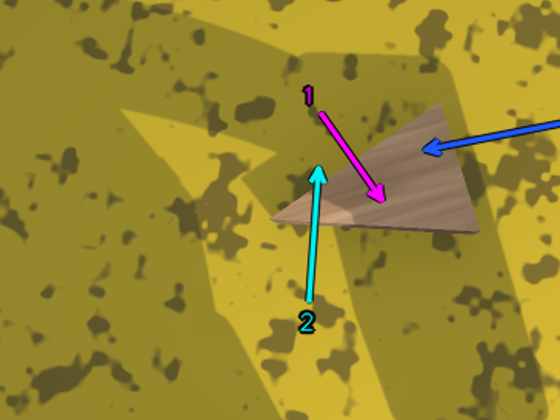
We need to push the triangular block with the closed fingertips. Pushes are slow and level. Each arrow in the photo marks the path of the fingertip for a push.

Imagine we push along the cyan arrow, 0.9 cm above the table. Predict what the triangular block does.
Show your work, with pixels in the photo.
The push goes from (309, 300) to (318, 168).
In the photo, it goes mostly up.
The center of mass is at (396, 186).
The push's line passes left of the center of mass.
Pushing up, left of the center of mass, turns it clockwise.
Answer: It slides, and turns clockwise by about 40° (seen from above).
